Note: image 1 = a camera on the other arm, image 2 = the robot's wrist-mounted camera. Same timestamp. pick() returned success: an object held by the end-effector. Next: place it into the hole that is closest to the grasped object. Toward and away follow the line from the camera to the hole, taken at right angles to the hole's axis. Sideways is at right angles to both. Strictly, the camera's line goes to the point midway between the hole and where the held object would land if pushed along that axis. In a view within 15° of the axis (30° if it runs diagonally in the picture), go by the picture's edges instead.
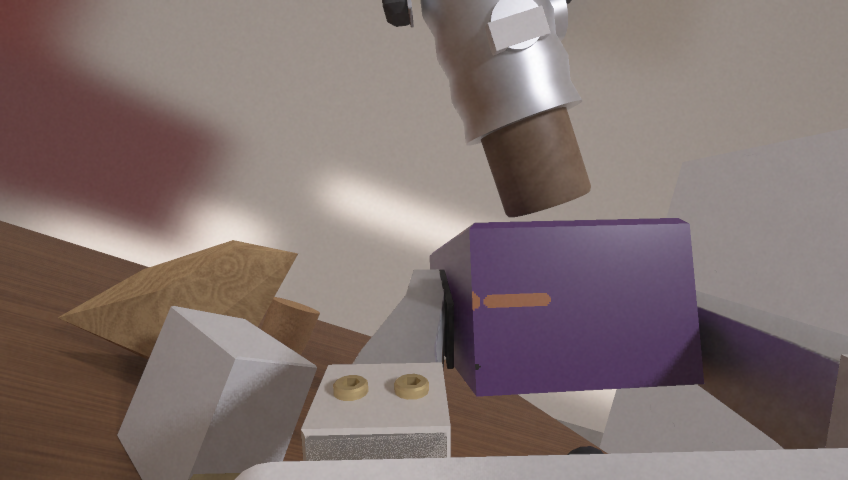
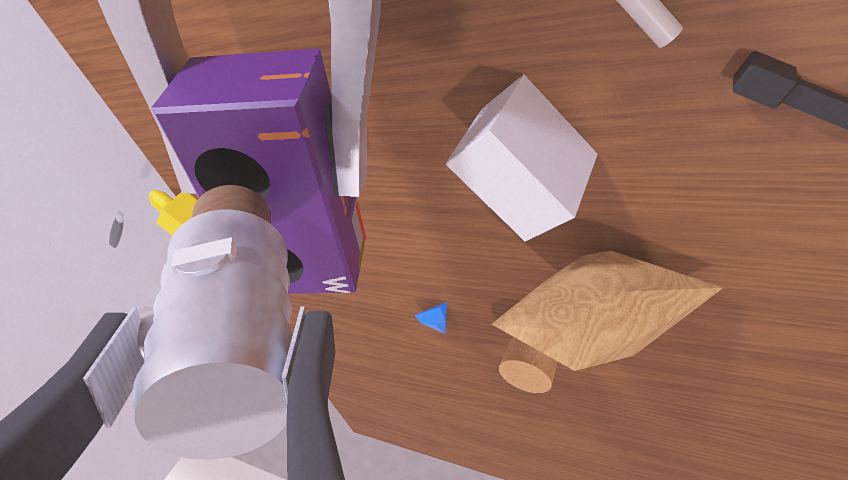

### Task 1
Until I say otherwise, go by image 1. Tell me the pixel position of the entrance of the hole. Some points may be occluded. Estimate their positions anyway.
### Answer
(561, 233)

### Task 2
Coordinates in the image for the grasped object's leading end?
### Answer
(548, 204)

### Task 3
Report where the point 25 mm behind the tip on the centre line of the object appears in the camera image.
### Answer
(522, 124)

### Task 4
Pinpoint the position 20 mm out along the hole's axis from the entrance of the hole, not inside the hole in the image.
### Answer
(557, 163)

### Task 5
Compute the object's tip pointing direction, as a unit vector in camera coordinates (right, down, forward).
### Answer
[0.33, 0.94, 0.09]

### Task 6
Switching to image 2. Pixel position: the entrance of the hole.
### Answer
(232, 178)

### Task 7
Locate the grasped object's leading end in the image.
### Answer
(233, 216)

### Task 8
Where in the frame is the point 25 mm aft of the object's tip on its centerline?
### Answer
(229, 257)

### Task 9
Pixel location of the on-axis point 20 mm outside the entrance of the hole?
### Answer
(213, 217)

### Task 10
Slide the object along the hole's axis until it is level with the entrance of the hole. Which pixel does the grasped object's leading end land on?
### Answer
(241, 197)

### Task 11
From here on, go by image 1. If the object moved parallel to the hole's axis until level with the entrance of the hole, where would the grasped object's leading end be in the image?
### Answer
(550, 236)

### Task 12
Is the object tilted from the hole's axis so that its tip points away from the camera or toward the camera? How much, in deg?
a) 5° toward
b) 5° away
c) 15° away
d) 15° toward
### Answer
c

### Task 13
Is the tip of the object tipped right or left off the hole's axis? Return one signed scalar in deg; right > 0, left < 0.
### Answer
+14

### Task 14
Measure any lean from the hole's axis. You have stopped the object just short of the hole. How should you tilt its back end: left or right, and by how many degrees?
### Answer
Right, 14°

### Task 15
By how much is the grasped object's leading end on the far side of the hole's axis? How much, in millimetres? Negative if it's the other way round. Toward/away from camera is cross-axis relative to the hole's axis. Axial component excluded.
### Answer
+8

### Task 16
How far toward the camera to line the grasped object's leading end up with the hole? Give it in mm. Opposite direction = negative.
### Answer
+8

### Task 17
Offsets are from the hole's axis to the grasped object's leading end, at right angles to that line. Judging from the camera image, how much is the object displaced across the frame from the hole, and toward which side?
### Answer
3 mm toward the left

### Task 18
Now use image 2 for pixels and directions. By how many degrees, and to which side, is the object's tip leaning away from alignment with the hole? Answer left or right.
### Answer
9 degrees, left

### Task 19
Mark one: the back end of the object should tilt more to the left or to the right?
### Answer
left
